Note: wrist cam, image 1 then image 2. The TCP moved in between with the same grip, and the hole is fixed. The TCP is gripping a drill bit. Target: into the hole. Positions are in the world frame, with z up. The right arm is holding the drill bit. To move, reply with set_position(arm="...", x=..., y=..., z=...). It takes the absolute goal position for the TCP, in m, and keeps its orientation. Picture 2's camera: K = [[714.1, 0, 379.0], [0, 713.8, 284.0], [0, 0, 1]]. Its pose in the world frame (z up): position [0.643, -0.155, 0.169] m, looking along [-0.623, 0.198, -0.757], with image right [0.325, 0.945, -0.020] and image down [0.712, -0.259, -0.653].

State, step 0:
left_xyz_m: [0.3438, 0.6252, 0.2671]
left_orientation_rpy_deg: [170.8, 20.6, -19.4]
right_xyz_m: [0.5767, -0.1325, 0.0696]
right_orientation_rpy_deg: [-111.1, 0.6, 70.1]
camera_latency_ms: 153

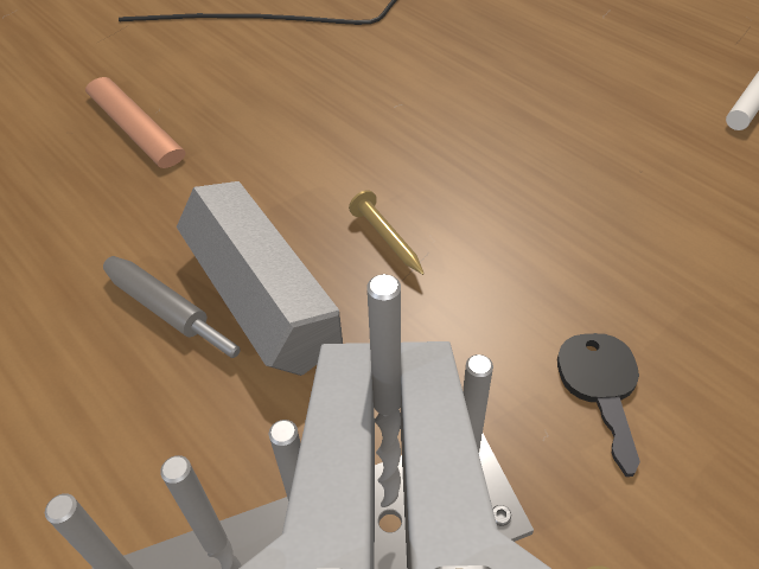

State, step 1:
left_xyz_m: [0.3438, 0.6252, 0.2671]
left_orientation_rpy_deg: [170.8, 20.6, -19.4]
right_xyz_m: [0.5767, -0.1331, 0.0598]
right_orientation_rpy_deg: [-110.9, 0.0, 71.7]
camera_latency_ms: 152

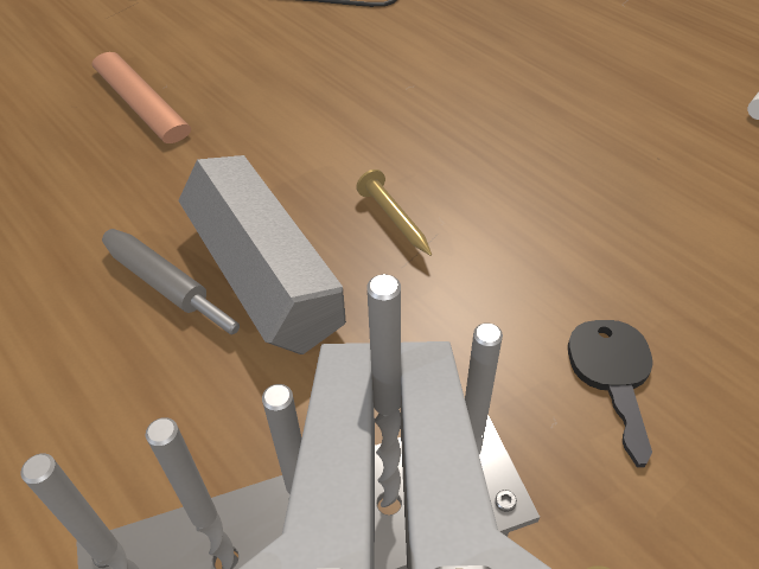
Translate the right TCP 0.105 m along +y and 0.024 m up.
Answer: set_position(arm="right", x=0.5767, y=-0.0281, z=0.0838)

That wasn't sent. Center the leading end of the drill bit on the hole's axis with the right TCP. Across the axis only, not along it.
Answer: set_position(arm="right", x=0.5767, y=-0.1332, z=0.0598)
